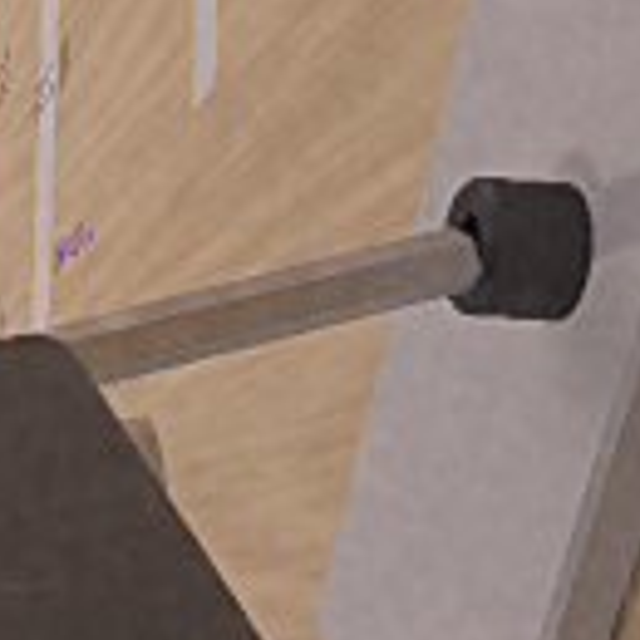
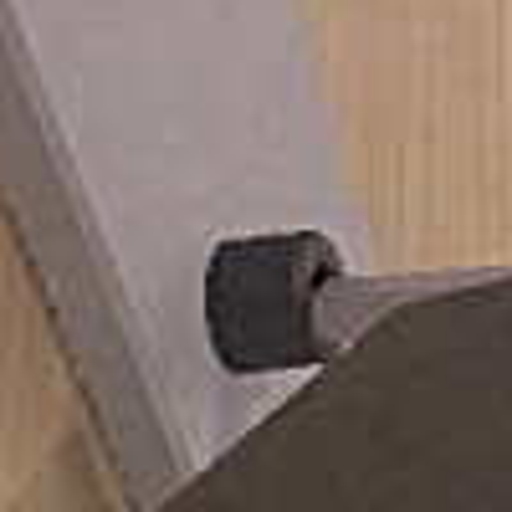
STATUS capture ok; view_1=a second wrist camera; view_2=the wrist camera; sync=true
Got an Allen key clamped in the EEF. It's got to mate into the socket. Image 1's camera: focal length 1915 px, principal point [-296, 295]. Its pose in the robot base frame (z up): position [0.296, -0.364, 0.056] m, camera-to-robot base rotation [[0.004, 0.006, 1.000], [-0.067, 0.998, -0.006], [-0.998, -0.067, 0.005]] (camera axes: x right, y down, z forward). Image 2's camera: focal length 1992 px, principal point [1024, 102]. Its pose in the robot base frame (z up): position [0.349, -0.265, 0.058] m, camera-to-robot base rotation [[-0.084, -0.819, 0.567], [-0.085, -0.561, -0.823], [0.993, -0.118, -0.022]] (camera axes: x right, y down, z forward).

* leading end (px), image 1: [463, 257]
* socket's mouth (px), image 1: [465, 246]
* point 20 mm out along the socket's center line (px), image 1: [139, 224]
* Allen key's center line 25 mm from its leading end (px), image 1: [87, 353]
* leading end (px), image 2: [329, 311]
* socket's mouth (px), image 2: [325, 296]
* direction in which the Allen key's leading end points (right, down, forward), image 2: [-0.92, 0.10, 0.38]
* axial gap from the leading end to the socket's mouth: 0.7 mm
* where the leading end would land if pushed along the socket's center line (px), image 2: [317, 312]
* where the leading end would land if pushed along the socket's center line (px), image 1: [475, 258]
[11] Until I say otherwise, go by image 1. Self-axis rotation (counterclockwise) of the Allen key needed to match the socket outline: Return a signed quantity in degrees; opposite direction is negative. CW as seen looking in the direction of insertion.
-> 0
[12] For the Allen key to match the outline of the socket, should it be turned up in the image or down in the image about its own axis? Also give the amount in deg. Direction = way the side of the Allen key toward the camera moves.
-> 0 deg
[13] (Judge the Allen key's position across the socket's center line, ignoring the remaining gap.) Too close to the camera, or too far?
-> Too close.
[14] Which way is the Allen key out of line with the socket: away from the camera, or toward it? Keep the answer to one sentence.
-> It is out of line toward the camera.
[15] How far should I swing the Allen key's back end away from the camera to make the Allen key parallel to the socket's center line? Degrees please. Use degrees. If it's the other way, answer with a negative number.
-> 14
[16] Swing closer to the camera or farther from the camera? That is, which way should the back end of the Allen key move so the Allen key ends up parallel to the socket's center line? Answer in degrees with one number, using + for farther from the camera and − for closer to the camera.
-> 14
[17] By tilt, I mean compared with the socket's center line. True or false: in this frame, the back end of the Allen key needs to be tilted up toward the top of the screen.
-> True
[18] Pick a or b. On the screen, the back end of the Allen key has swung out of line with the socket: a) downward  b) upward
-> a
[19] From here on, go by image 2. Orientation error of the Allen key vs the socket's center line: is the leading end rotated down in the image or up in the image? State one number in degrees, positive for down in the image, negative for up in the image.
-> -2
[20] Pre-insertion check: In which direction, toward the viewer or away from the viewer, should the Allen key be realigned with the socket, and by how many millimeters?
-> Away from the viewer, 1.5 mm
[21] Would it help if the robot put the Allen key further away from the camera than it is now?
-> Yes
